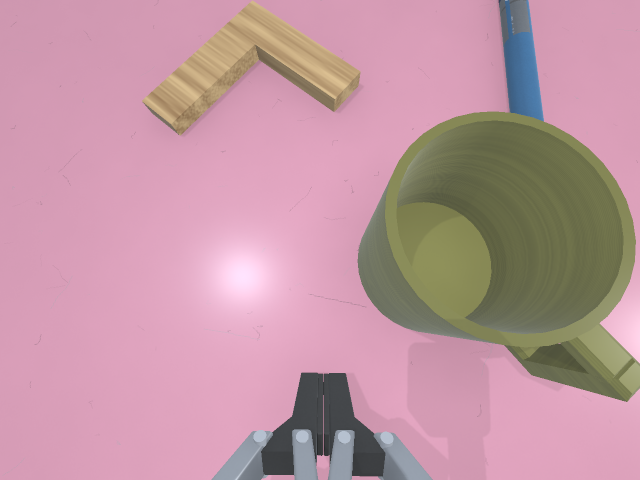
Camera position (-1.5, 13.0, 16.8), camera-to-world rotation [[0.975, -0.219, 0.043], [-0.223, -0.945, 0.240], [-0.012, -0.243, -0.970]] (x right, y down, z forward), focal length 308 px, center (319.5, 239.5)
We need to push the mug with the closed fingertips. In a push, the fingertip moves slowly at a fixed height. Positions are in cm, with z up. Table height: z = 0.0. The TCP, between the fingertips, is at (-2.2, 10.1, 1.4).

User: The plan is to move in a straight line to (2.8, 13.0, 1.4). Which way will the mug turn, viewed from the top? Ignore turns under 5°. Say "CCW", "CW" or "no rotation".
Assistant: no rotation
